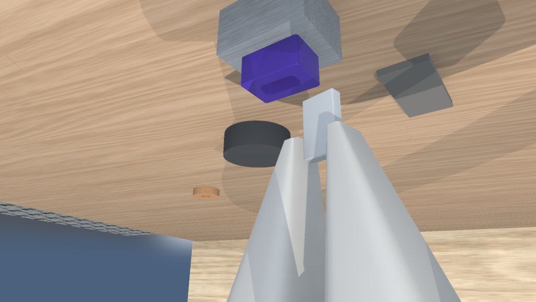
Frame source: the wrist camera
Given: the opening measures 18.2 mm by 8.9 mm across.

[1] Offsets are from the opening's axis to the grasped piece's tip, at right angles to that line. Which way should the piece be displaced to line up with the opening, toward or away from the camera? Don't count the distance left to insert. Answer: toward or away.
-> away
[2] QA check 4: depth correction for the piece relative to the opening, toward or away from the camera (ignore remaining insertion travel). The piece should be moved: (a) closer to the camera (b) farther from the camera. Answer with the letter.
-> b
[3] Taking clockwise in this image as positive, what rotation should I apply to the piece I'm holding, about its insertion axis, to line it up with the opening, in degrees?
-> +12°
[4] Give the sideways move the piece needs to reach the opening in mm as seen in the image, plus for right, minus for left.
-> -16.3 mm
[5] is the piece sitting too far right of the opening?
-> yes
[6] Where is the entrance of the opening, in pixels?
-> (280, 85)
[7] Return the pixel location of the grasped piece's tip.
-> (320, 96)
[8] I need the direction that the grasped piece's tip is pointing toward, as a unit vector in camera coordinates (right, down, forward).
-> [0.01, -0.93, 0.36]
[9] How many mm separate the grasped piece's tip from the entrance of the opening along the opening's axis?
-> 15.6 mm
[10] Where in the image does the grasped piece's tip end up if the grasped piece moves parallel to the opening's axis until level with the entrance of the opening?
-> (318, 61)
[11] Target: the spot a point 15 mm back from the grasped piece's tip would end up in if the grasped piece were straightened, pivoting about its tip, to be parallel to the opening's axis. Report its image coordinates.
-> (322, 133)
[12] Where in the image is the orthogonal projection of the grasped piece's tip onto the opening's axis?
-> (280, 117)
